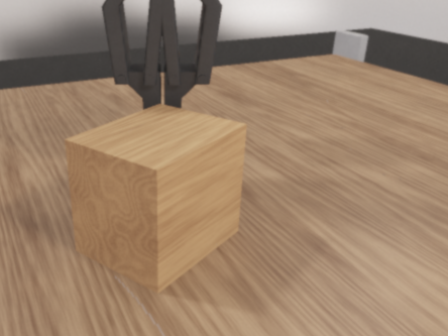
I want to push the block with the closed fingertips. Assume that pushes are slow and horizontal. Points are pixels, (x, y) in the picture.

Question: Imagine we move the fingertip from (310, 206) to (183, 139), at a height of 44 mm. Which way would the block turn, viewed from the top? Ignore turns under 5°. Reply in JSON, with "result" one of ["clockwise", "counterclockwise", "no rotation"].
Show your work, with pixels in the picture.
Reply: In the picture, it goes mostly left.
The center of mass is at (159, 189). Projected to the push's height, it's at (158, 158).
The push's line passes above the center of mass.
Pushing left, above the center of mass, turns it counterclockwise.
Answer: {"result": "counterclockwise"}
